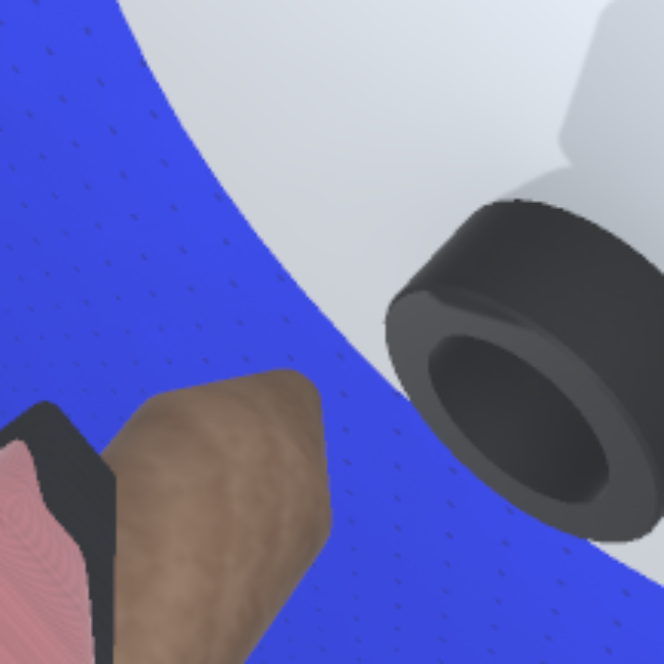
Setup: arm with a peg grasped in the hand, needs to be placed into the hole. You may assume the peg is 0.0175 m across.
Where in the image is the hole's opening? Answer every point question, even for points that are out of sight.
(516, 421)
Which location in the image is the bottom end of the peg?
(294, 391)
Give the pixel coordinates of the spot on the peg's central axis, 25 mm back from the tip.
(126, 615)
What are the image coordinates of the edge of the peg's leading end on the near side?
(305, 376)
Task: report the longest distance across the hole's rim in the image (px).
226 px
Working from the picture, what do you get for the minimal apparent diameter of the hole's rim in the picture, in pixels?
100 px
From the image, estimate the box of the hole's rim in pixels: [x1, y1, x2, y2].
[428, 335, 609, 503]
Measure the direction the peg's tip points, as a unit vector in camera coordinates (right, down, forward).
[0.58, -0.59, 0.56]
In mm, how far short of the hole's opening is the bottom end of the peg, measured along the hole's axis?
10 mm
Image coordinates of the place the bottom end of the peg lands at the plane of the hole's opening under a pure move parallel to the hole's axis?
(375, 307)
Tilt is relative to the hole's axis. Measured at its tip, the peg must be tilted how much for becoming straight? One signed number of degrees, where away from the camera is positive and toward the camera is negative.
-17°
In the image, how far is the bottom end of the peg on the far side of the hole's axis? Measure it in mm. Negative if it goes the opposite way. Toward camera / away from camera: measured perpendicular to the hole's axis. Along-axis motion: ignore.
2
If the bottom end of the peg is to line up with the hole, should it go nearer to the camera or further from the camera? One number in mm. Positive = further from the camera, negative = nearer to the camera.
-2
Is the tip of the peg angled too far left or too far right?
Too far left
